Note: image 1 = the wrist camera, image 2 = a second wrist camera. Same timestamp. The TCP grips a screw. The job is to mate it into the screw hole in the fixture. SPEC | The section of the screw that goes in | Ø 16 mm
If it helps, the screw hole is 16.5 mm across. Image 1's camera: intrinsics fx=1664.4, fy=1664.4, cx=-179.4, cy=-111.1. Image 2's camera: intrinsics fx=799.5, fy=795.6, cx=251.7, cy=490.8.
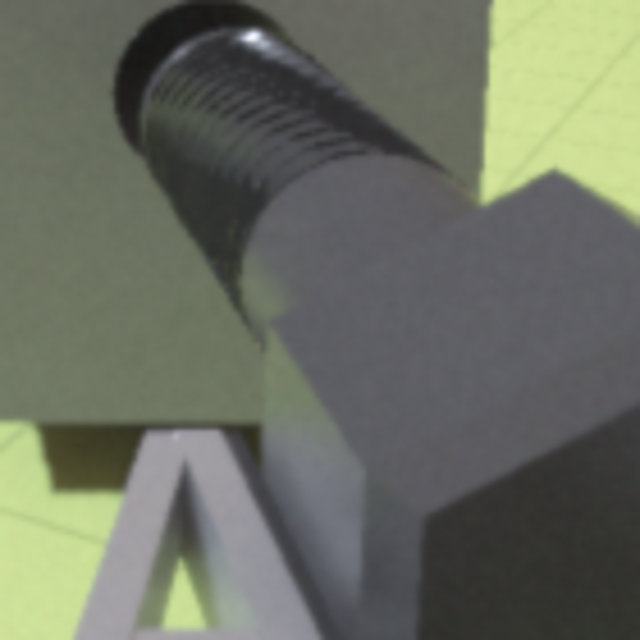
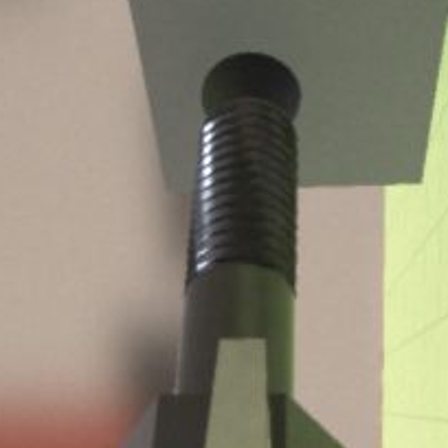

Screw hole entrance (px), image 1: (209, 92)
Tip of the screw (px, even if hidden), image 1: (234, 121)
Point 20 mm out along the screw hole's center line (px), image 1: (270, 162)
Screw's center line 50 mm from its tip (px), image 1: (472, 398)
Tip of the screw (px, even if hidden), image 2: (248, 139)
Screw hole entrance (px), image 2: (251, 99)
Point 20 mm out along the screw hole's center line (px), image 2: (246, 185)
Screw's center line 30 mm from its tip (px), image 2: (240, 282)
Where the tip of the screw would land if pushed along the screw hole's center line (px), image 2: (250, 100)
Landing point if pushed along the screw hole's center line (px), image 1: (208, 90)

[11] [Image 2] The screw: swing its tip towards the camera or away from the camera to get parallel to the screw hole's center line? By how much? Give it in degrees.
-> 0 degrees

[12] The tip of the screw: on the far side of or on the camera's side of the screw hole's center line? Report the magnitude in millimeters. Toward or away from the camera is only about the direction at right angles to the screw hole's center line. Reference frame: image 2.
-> Far side, 0.1 mm

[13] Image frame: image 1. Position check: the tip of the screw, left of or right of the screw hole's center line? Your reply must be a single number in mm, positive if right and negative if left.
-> -0.1
